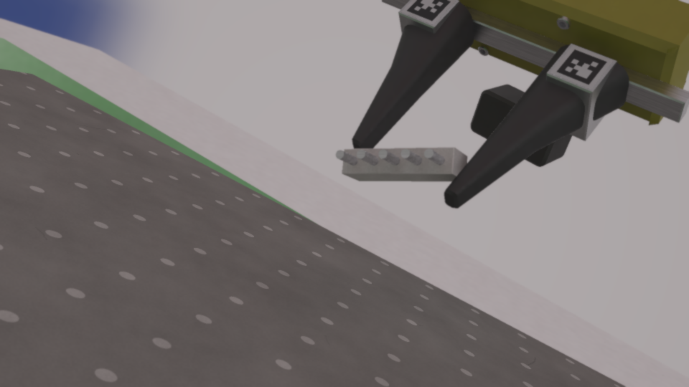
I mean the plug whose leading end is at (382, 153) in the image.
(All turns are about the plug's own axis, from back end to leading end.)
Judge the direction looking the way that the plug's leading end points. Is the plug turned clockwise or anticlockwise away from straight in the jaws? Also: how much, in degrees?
26° clockwise
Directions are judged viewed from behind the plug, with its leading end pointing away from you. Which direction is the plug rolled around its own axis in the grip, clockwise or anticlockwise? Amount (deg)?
26° clockwise
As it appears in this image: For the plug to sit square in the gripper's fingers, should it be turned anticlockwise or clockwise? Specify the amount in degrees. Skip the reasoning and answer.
26° clockwise
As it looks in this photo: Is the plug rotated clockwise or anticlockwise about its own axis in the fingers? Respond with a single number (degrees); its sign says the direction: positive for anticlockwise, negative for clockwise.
26
